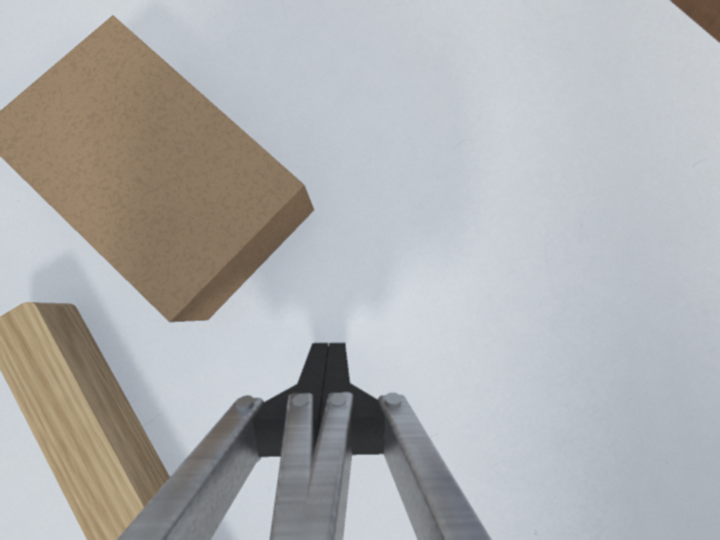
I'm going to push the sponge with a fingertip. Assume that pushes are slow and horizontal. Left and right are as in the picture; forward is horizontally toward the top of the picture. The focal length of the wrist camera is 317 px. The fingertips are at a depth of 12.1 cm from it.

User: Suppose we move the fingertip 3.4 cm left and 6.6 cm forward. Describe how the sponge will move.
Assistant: It slides, and turns counterclockwise by about 10° (seen from above).

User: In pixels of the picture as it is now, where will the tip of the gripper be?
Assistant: (246, 191)

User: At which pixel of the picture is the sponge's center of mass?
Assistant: (162, 175)
